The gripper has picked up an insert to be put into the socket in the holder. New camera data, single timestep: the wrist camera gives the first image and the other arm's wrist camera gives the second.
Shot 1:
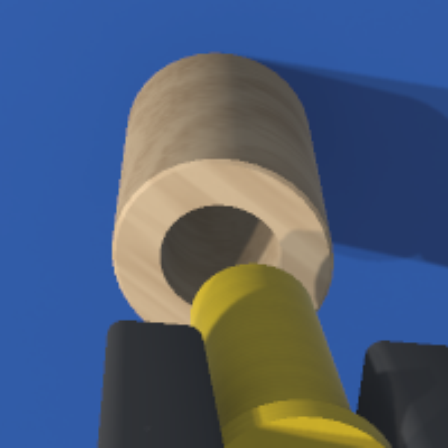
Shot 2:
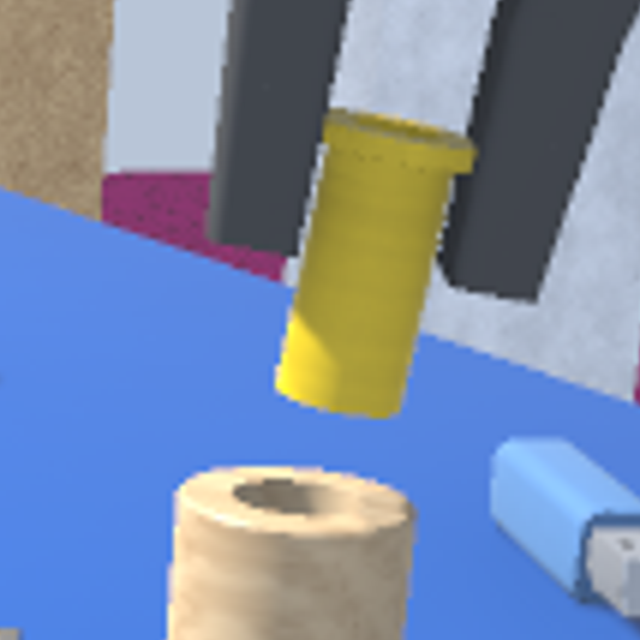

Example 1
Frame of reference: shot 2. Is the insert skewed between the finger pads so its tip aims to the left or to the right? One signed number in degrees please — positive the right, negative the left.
0

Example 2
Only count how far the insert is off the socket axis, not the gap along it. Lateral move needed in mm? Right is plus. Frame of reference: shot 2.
-2.8 mm

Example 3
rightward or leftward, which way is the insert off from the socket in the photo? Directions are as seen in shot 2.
rightward

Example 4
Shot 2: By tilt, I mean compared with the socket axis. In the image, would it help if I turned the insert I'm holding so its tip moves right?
Yes

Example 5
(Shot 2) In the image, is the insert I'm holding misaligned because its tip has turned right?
No
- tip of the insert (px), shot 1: (252, 318)
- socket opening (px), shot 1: (221, 260)
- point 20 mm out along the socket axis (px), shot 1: (224, 379)
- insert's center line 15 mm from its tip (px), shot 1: (280, 422)
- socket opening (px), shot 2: (298, 497)
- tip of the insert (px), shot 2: (338, 398)
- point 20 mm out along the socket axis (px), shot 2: (318, 281)
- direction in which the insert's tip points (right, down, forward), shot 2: [-0.19, 0.92, 0.35]
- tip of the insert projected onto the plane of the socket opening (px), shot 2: (327, 500)
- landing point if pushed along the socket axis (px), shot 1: (248, 265)

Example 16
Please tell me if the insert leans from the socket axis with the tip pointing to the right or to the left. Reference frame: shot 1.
left

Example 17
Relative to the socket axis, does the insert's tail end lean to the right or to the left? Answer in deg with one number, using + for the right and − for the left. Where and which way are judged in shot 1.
+6
